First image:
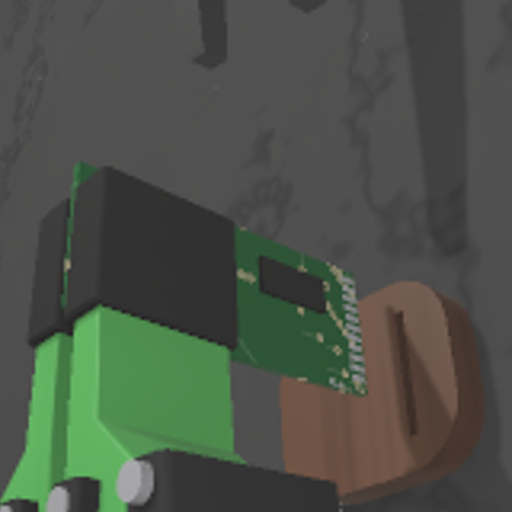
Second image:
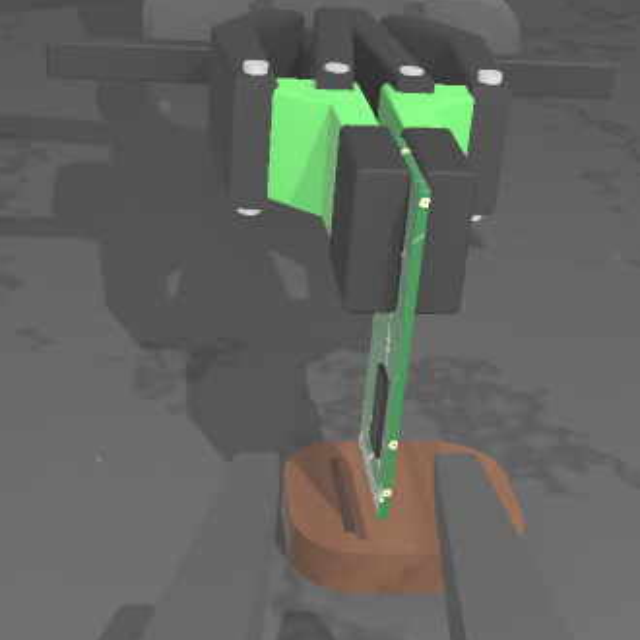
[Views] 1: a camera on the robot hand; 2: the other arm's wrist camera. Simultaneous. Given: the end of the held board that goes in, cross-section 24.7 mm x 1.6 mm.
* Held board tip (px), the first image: (358, 334)
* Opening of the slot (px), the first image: (406, 372)
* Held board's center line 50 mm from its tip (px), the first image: (131, 253)
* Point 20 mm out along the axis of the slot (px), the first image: (332, 347)
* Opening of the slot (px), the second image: (341, 494)
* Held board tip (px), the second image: (372, 481)
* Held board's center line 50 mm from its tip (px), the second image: (403, 225)
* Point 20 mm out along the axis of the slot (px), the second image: (350, 403)
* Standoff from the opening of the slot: 7.8 mm
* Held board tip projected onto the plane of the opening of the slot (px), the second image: (368, 516)
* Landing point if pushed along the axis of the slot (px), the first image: (385, 343)
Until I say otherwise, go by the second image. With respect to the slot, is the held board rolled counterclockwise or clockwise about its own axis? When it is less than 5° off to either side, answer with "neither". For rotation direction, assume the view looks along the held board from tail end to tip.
neither
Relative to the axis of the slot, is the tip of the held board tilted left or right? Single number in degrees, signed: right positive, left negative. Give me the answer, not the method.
0
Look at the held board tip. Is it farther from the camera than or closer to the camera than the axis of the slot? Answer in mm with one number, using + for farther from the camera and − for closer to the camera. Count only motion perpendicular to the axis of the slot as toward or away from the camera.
-6.5
